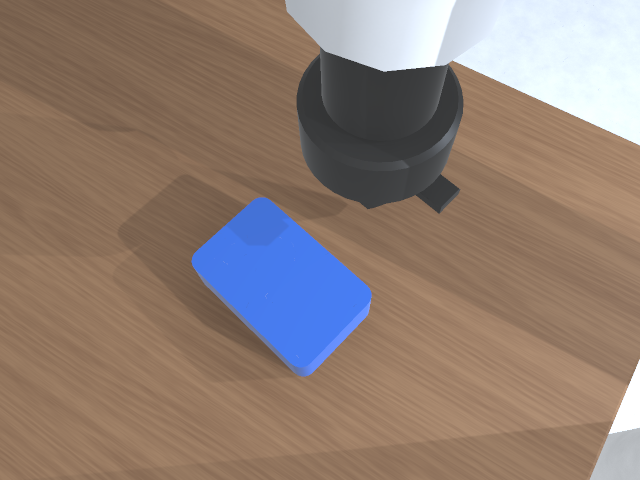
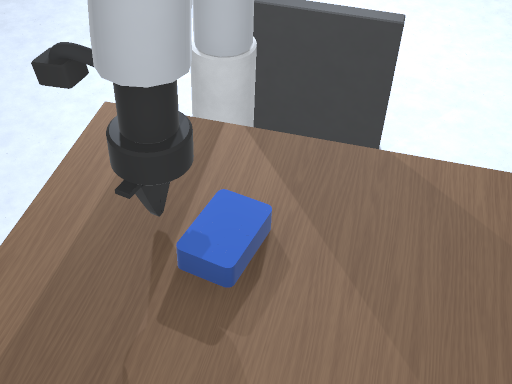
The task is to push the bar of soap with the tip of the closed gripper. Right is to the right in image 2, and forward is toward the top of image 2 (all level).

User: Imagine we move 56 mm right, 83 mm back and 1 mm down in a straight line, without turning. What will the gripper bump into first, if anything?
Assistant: The bar of soap
